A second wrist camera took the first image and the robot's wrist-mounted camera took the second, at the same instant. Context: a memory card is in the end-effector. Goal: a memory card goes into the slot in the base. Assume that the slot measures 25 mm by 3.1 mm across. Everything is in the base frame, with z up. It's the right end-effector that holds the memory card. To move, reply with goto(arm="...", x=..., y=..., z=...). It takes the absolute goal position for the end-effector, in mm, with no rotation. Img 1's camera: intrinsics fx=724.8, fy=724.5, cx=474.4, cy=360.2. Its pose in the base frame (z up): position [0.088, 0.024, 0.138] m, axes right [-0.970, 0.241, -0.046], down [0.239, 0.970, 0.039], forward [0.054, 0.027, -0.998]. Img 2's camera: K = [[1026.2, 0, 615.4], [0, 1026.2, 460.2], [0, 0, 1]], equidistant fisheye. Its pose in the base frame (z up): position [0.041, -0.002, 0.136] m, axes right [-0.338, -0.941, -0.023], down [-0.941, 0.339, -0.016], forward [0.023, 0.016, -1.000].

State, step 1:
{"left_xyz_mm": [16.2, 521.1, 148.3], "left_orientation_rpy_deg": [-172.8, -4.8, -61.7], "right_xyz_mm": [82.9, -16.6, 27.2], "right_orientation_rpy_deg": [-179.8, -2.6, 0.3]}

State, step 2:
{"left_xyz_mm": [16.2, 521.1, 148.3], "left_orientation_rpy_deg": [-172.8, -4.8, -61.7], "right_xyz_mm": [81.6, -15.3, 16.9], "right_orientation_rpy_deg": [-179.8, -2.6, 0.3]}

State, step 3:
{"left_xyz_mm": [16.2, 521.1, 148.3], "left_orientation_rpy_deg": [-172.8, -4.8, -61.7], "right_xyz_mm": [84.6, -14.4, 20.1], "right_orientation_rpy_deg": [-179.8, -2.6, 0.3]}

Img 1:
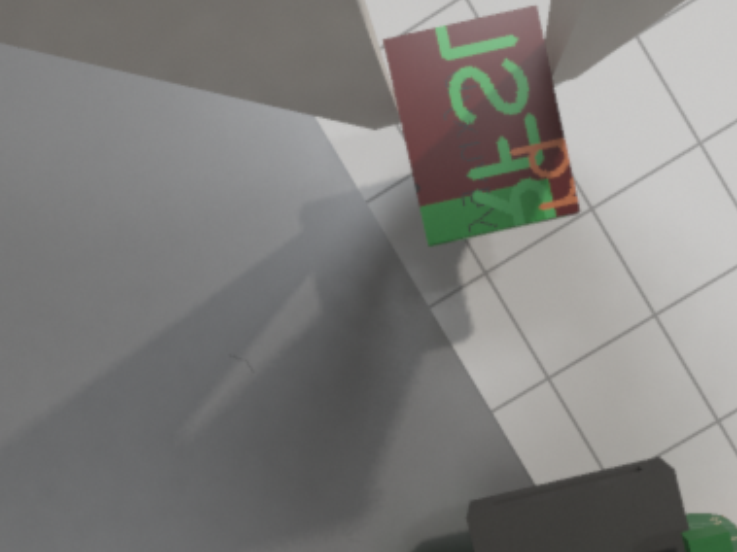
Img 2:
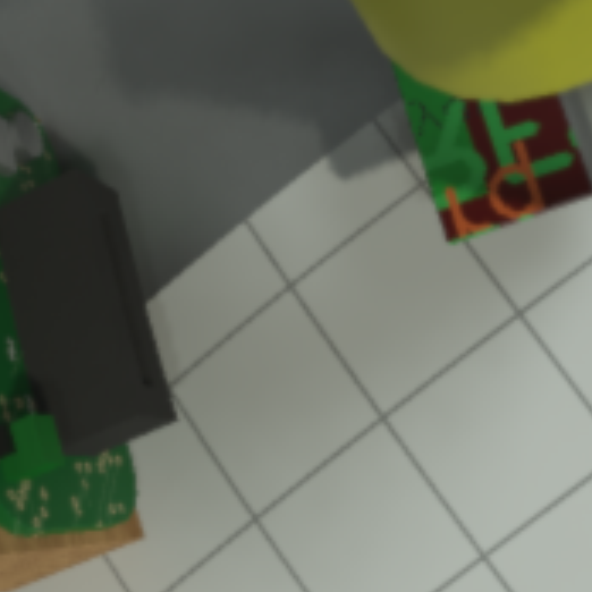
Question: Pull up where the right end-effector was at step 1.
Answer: [82.9, -16.6, 27.2]
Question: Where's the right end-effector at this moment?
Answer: [84.6, -14.4, 20.1]
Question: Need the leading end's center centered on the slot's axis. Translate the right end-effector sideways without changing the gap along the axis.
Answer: goto(arm="right", x=84.5, y=-14.4, z=13.9)
